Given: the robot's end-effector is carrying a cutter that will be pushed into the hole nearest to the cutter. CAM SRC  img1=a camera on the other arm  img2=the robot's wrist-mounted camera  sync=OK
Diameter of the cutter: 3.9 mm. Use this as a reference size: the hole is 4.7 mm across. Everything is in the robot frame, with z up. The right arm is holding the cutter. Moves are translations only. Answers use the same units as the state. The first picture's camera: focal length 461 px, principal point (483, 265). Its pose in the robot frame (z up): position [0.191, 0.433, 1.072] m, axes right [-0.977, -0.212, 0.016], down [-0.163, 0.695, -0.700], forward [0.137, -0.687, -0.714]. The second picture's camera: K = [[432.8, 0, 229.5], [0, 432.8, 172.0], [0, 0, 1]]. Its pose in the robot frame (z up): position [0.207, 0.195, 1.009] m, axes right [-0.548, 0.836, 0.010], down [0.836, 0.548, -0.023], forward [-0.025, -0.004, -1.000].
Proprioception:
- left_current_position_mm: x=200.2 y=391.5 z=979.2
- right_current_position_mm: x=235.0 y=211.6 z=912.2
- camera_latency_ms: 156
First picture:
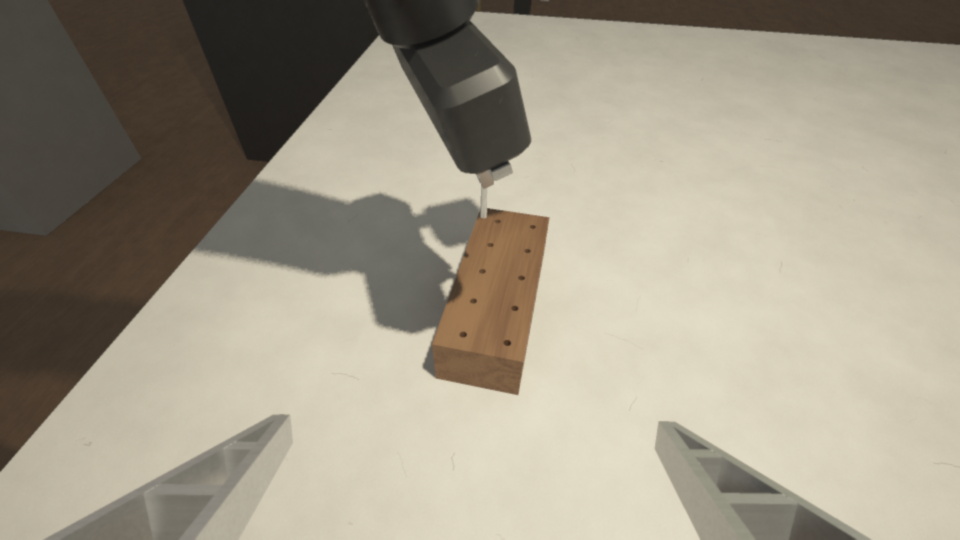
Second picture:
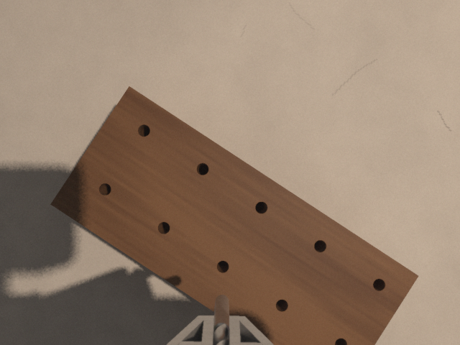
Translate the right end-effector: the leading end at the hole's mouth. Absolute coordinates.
x=235.0 y=211.5 z=862.5
